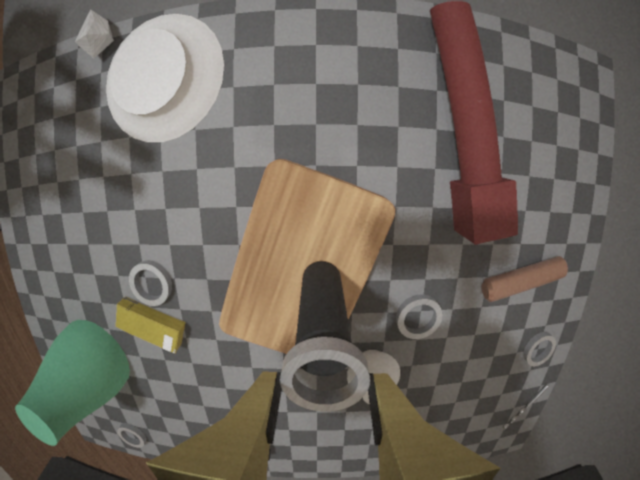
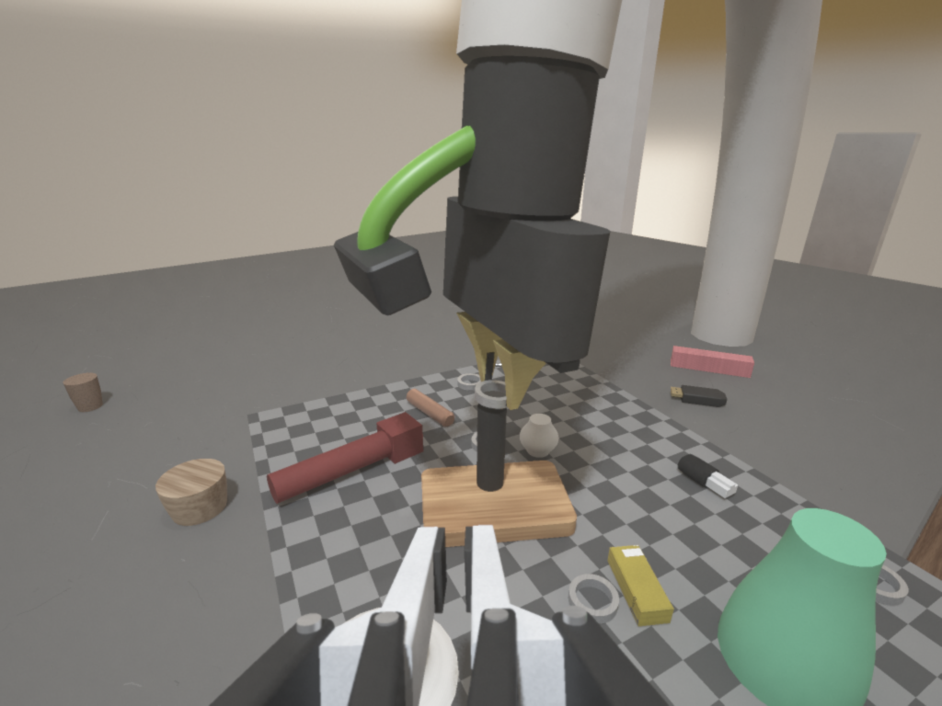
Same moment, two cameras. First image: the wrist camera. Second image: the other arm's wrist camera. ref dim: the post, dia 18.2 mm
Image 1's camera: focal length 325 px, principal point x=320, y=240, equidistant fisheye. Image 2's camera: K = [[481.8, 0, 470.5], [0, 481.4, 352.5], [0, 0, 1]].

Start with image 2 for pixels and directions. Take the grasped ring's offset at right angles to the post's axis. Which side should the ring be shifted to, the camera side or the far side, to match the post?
The camera side, 1 mm.
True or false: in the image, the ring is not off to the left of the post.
True
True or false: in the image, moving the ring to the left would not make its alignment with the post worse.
True
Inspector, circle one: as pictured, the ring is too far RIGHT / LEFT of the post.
Right
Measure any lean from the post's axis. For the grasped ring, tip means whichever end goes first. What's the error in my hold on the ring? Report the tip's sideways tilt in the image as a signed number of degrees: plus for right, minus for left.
-4°
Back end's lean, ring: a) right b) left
a
